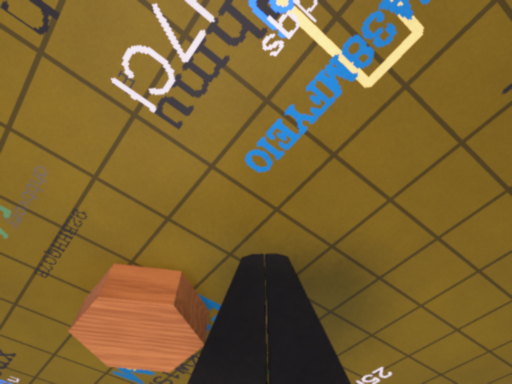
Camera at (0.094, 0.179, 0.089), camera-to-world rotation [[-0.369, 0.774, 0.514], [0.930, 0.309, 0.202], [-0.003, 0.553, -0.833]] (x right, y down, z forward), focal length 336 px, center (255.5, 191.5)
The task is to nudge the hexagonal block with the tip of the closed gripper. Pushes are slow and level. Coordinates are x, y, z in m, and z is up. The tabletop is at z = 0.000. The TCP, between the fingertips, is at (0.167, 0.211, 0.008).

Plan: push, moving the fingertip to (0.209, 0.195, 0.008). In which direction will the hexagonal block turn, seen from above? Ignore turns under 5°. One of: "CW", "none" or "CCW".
CW
